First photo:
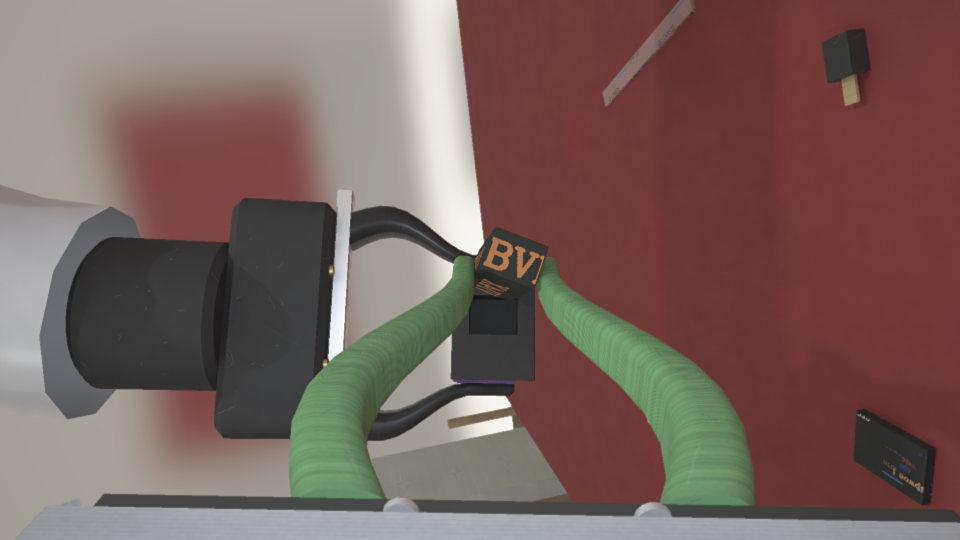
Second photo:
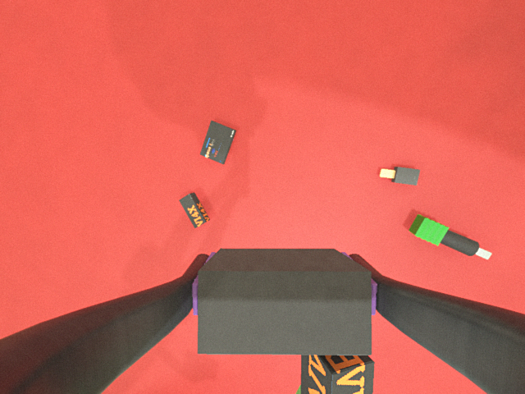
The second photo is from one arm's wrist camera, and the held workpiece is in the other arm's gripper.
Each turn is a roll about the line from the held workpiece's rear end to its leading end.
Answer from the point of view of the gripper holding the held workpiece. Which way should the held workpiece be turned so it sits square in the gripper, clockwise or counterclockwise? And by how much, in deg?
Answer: counterclockwise, 19°
